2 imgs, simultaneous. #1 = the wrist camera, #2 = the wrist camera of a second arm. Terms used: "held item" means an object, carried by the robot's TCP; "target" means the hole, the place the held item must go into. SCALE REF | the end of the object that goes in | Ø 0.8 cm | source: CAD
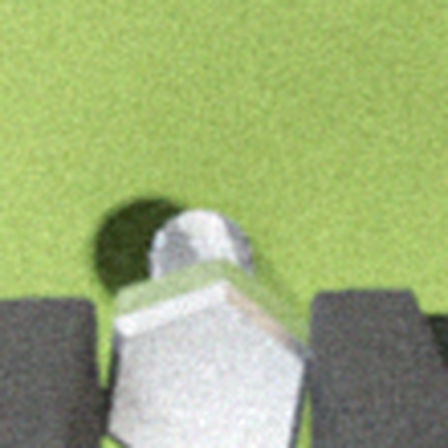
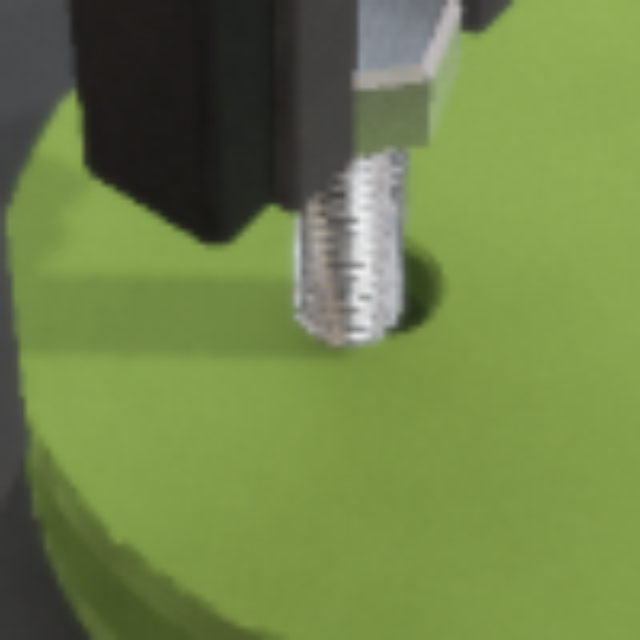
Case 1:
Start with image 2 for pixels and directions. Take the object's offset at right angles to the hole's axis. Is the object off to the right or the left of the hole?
It's off to the left.
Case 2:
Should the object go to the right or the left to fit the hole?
It should go to the right.
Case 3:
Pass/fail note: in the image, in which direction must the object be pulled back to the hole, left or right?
Right
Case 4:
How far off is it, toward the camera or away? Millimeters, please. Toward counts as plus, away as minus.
+3 mm
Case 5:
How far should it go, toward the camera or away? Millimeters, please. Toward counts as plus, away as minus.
-3 mm
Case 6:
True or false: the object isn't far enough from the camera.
True
